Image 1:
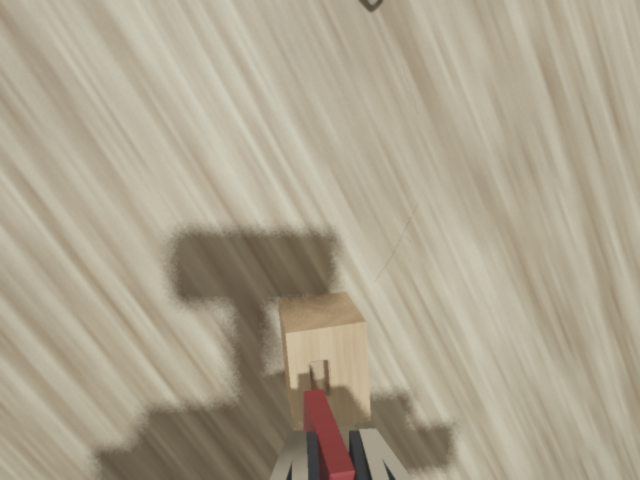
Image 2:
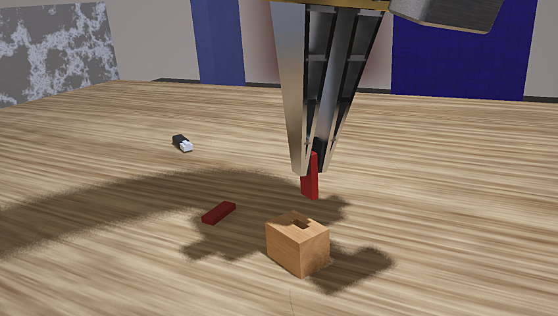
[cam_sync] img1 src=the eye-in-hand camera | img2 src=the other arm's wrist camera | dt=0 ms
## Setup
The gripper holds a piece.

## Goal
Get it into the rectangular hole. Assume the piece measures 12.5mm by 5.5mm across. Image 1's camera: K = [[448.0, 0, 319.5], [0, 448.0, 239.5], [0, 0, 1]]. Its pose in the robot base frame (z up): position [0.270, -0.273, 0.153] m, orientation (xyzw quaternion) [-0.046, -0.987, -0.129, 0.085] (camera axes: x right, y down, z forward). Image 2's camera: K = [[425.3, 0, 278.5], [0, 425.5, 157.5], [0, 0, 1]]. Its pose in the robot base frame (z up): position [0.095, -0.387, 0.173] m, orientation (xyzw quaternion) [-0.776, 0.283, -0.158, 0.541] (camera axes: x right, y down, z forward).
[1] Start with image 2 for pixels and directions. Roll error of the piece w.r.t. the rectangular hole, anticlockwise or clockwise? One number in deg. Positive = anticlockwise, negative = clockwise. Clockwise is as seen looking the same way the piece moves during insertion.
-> -5

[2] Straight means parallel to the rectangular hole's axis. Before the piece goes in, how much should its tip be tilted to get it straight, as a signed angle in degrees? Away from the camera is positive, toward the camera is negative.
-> -2°

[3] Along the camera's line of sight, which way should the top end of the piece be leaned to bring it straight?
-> Away from the camera

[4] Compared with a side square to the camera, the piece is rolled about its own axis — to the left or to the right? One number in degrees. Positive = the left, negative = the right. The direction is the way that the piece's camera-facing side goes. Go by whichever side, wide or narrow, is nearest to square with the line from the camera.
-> -36

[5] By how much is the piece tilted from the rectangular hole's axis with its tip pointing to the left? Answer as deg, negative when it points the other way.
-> 0
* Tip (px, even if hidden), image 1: [313, 409]
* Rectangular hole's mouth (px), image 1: [320, 380]
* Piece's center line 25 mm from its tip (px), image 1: [334, 475]
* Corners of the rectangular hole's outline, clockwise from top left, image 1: [309, 363], [328, 360], [330, 396], [312, 400]
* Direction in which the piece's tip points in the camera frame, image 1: [-0.20, -0.21, 0.96]
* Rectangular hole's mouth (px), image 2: [300, 223]
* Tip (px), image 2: [309, 196]
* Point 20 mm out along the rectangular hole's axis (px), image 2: [298, 197]
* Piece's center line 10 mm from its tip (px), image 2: [309, 182]
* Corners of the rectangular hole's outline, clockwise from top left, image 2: [290, 221], [297, 218], [310, 225], [303, 229]
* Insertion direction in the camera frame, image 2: [0.06, 0.93, 0.36]
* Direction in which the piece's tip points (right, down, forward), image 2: [0.06, 0.91, 0.40]
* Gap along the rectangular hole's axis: 20.4 mm
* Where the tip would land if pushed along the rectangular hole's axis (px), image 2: [310, 223]
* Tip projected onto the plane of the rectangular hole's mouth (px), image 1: [302, 370]

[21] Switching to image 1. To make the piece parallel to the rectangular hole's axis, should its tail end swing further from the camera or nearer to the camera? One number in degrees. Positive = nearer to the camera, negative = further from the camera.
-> -1
